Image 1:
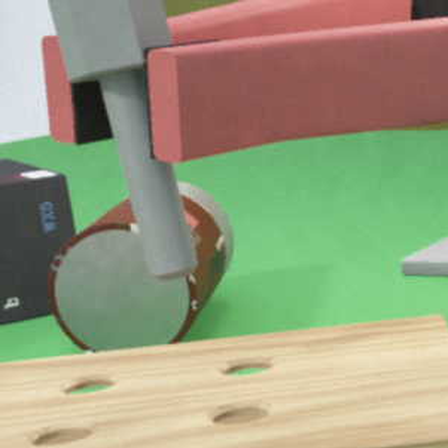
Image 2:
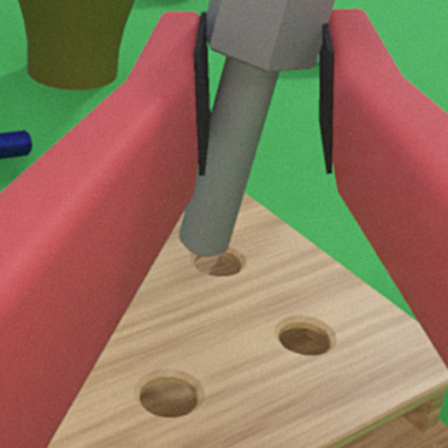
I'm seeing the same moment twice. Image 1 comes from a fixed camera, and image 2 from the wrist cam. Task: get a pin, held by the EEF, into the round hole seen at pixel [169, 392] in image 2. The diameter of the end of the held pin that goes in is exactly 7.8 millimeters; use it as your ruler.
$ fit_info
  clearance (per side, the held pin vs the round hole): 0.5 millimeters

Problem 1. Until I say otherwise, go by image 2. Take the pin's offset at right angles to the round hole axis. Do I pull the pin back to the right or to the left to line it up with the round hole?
left
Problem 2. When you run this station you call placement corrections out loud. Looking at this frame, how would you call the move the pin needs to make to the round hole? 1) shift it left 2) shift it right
1
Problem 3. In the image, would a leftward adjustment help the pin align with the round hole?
Yes
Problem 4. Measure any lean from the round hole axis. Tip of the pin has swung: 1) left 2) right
1
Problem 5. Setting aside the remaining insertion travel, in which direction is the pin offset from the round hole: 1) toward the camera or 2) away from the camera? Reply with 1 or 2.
2
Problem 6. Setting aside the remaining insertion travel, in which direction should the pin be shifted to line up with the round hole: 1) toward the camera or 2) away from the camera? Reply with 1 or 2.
1
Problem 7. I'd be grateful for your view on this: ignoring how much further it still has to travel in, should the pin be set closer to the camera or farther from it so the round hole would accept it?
closer
